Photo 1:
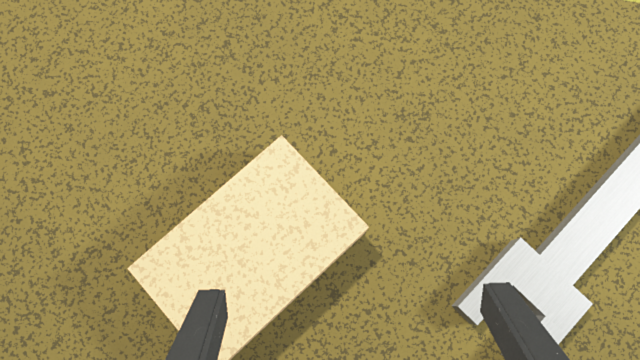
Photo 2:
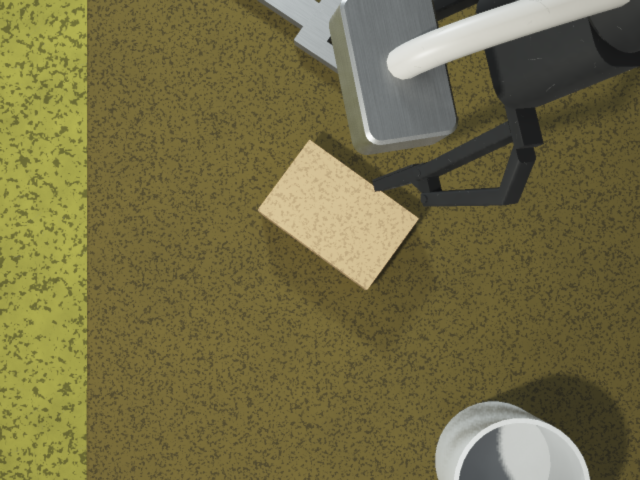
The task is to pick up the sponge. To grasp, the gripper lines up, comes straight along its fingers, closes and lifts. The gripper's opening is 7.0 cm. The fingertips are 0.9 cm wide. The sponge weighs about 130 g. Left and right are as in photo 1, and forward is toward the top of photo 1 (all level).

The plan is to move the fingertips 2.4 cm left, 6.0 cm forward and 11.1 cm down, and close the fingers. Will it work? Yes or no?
No

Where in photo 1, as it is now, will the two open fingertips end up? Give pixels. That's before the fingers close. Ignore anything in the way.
(224, 182) and (357, 179)

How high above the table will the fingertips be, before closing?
0.9 cm

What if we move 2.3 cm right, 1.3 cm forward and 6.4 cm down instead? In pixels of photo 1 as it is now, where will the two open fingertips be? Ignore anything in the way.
(313, 269) and (484, 265)
